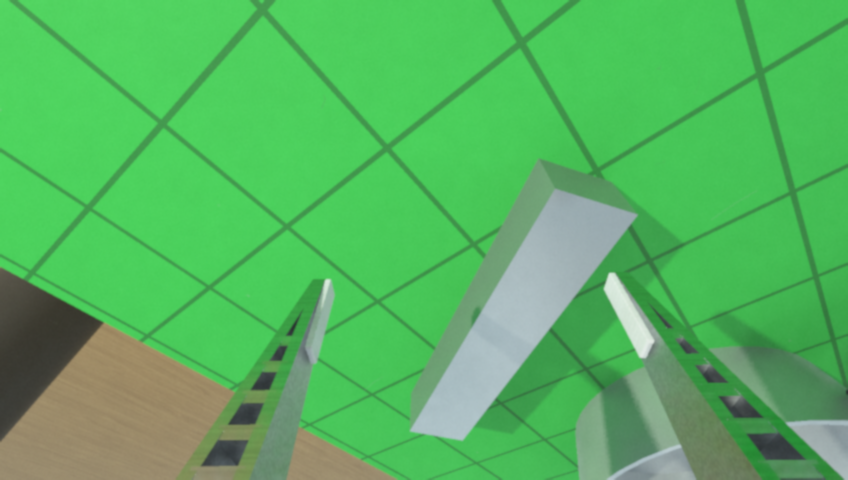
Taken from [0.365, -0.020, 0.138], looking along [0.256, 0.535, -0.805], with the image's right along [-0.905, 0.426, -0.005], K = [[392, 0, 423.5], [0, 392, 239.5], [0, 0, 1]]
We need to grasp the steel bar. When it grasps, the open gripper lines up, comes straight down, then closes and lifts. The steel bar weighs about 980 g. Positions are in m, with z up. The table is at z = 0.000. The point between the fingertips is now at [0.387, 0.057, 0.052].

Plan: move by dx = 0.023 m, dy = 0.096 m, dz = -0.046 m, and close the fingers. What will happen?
It swings in the fingers, since they grip too far from its center of mass.

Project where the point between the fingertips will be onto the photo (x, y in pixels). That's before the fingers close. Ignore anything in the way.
[486, 358]

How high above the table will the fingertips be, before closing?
0.006 m
